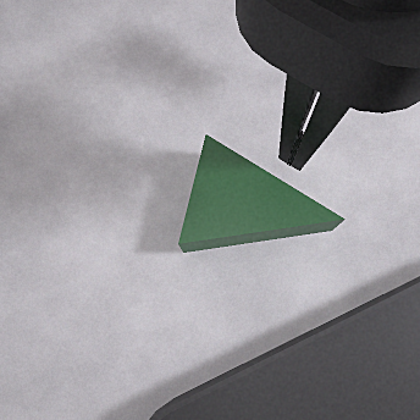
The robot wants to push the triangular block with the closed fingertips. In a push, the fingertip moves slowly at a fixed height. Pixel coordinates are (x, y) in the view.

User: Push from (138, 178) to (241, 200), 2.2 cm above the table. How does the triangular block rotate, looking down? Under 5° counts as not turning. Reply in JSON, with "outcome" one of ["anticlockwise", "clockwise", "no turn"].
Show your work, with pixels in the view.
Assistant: In the view, it goes mostly right.
The center of mass is at (241, 204).
The push's line passes through the center of mass.
Pushing right, through the center of mass, slides it with almost no turn.
Answer: {"outcome": "no turn"}
